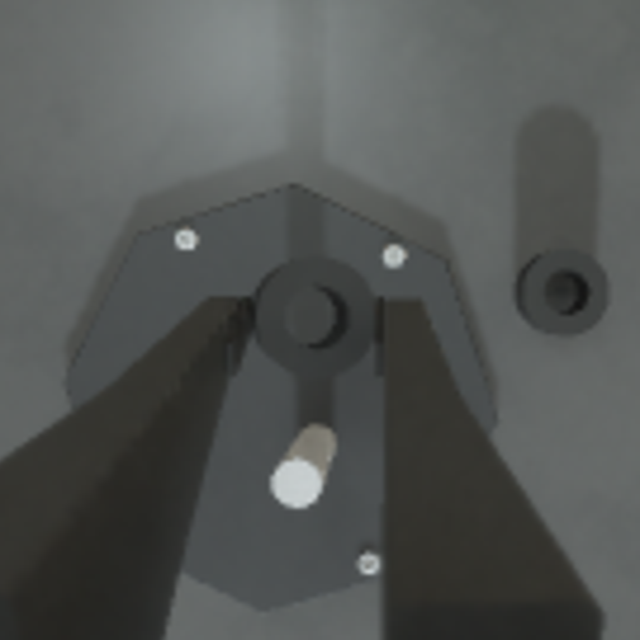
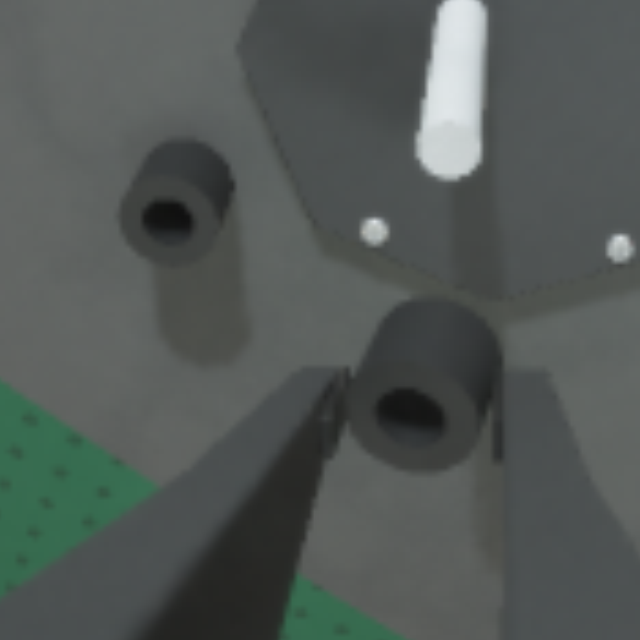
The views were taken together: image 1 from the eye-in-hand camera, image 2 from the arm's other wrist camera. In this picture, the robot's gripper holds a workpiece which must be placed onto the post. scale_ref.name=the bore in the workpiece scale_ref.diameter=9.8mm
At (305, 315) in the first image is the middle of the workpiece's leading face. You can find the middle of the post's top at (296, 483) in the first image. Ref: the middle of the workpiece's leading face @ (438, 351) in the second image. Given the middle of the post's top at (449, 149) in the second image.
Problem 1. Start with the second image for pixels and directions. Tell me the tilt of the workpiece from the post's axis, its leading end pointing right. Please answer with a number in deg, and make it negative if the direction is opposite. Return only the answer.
10.8

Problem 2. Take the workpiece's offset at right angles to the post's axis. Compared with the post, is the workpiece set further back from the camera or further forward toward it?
Further back

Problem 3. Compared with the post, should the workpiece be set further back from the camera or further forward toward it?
Further forward
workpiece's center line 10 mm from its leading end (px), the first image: (312, 316)
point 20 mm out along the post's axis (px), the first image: (286, 505)
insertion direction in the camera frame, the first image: [0.00, 0.05, 1.00]
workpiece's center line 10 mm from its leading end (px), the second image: (421, 392)
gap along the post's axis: 5 mm
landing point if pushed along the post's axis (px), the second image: (440, 332)
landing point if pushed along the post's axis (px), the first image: (307, 315)

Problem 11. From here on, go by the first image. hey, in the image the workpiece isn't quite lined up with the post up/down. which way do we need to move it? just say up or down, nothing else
down

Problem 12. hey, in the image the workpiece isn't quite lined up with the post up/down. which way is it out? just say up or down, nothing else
up
